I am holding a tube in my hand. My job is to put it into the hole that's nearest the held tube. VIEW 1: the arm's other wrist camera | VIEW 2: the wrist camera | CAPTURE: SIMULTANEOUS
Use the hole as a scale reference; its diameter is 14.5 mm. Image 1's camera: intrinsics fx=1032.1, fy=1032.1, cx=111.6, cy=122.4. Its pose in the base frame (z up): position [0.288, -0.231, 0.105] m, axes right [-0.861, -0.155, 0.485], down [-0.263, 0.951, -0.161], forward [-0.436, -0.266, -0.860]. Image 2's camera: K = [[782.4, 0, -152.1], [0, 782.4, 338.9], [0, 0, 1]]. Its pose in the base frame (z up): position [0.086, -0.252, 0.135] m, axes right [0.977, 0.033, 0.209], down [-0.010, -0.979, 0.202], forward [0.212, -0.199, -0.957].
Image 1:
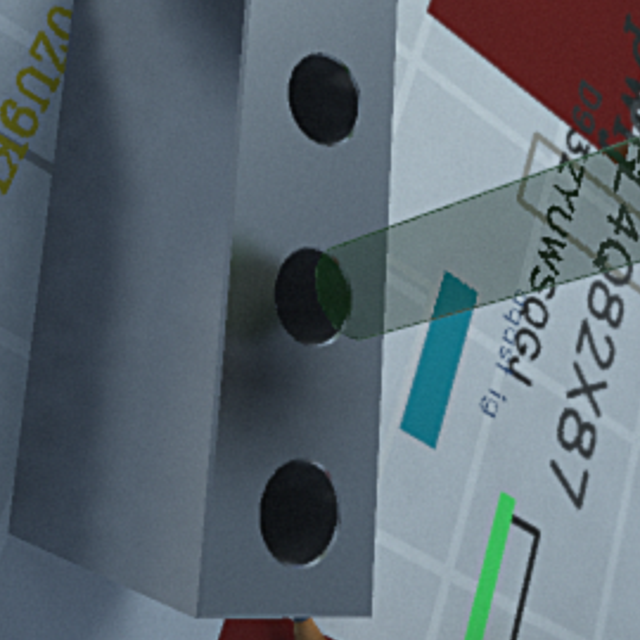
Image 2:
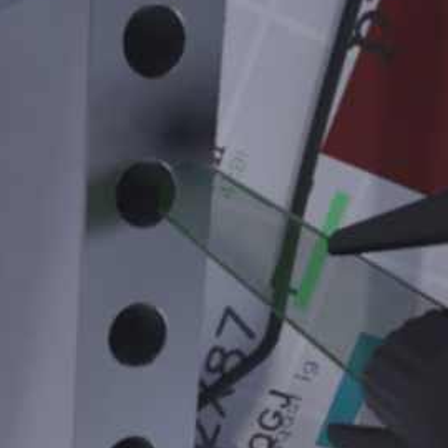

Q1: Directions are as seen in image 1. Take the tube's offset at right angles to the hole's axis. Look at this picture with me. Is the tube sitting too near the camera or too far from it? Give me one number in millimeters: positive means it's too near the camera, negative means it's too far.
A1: +3.1 mm
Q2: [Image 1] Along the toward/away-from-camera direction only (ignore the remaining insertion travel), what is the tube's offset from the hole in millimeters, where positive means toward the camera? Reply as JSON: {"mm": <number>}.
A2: {"mm": 3.1}
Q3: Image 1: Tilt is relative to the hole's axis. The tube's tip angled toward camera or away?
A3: toward
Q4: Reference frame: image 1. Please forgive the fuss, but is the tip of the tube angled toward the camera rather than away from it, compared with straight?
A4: Yes
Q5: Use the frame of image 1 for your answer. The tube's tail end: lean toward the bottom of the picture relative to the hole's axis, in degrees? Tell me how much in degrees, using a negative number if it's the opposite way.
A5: -13
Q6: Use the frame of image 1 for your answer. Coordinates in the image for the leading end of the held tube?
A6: (342, 294)
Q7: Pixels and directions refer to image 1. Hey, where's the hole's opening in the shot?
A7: (314, 296)
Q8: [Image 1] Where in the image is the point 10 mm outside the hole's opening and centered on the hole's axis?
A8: (359, 295)
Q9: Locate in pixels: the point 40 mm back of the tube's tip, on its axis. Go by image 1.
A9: (614, 207)
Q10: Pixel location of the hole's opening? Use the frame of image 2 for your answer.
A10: (147, 193)
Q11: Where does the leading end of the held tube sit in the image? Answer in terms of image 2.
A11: (188, 193)
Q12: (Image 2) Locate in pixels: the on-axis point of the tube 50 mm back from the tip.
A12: (325, 291)
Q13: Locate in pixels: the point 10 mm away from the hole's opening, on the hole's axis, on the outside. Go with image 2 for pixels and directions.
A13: (175, 195)
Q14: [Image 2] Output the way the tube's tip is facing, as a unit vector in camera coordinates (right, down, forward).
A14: [-0.02, -0.46, 0.89]
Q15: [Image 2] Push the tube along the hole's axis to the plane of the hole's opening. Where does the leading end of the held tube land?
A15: (159, 192)
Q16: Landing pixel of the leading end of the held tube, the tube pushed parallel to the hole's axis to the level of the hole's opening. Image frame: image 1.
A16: (298, 295)
